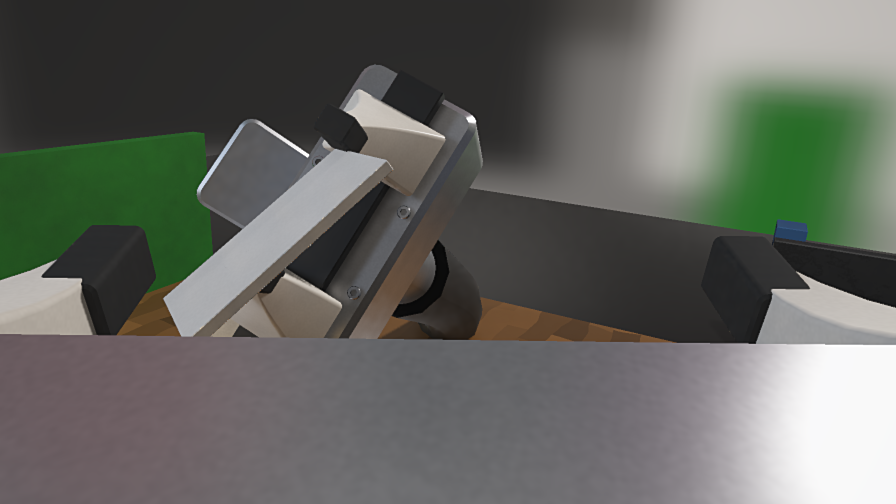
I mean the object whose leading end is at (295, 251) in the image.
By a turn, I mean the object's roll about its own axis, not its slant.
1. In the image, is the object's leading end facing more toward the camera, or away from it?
toward
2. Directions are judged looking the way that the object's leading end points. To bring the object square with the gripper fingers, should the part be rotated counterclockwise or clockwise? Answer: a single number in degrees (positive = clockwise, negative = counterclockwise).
17
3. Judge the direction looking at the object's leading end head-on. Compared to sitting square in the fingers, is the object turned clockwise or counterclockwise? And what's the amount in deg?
17° clockwise
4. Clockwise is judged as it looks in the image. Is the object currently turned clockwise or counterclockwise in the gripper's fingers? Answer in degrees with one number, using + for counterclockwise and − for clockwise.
-17
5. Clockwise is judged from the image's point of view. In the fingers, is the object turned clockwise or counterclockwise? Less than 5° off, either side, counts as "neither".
clockwise
